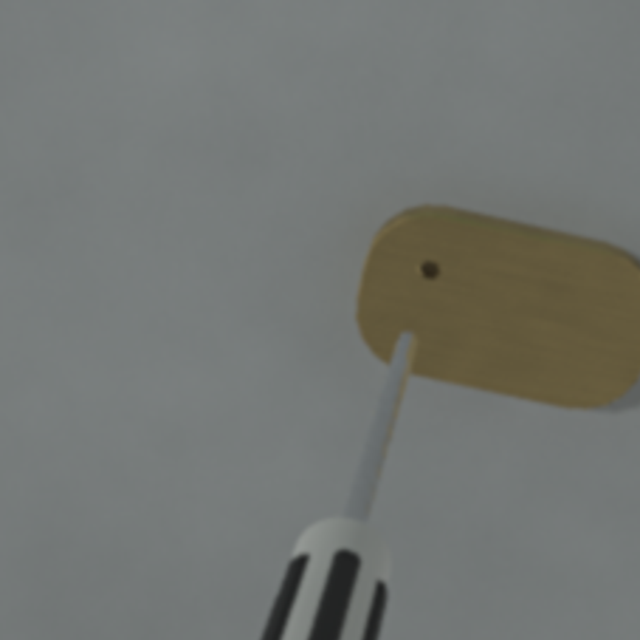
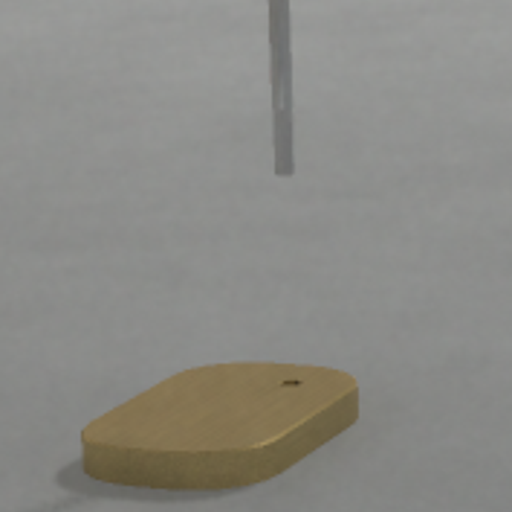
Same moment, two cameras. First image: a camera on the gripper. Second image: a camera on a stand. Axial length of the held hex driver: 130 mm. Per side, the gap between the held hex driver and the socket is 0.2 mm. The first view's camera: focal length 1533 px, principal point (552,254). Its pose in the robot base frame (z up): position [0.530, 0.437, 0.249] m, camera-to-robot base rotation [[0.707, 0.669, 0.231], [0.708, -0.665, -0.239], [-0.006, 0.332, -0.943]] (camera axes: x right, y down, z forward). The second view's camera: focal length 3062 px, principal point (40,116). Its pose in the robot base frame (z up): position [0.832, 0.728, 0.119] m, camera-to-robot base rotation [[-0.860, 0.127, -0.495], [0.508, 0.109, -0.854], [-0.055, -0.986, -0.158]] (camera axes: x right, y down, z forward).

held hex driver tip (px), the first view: (408,340)
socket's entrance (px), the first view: (429,270)
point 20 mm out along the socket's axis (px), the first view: (419,314)
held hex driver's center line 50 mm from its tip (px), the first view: (360,501)
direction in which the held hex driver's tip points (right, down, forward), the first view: [0.02, -0.33, 0.94]
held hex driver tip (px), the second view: (285,175)
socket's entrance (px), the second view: (290,382)
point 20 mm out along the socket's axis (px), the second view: (285,251)
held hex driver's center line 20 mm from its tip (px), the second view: (280,40)
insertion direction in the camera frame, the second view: [0.05, 0.99, 0.16]
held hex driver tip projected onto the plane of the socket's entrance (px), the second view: (293,381)
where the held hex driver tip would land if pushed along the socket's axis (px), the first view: (425,268)
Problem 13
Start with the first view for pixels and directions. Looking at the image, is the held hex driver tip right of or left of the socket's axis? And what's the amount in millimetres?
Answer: left, 0.8 mm
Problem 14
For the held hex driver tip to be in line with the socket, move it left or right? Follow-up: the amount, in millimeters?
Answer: right, 0.8 mm
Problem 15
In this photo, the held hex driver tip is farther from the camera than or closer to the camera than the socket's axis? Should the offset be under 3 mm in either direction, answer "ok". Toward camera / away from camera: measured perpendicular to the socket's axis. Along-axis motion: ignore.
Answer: ok
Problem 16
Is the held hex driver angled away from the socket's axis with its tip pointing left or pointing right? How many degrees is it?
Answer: right, 1.1°
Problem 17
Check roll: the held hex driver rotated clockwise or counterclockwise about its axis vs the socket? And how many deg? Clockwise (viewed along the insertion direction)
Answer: Unclear from this view: somewhere between 11.0° clockwise and 24.0° counterclockwise. A closer look or another angle would help.
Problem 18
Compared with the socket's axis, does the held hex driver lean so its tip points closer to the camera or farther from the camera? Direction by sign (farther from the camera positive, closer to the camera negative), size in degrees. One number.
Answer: 0.0
